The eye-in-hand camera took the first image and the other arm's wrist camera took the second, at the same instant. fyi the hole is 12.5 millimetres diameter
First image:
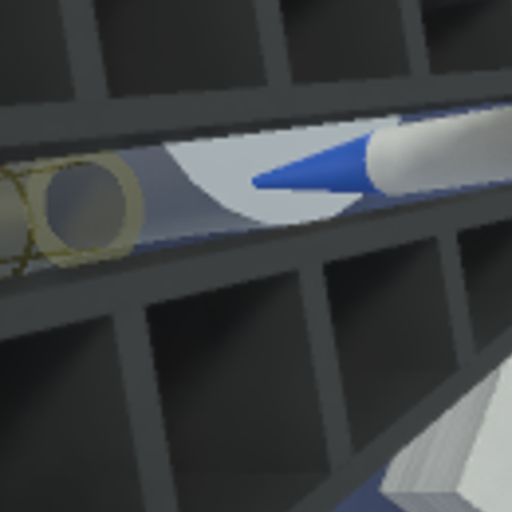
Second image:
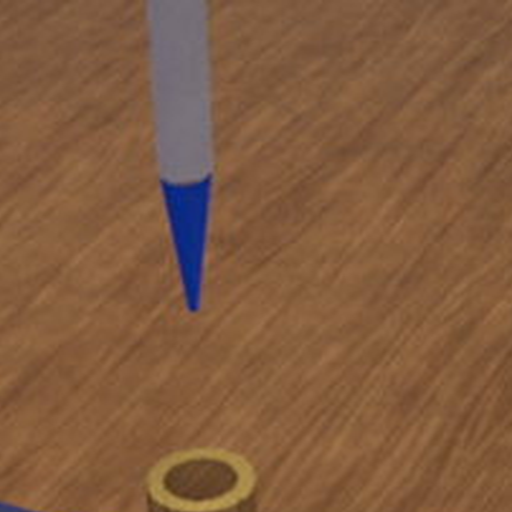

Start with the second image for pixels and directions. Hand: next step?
It's lined up and straight, so push it straight in.
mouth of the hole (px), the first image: [86, 206]
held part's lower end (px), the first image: [256, 182]
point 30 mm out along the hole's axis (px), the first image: [234, 183]
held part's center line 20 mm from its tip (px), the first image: [372, 164]
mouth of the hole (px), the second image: [200, 479]
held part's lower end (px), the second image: [193, 310]
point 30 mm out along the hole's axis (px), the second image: [191, 322]
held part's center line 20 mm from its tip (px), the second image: [186, 188]
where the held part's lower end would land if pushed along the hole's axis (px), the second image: [203, 483]
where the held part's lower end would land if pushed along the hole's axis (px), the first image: [93, 207]
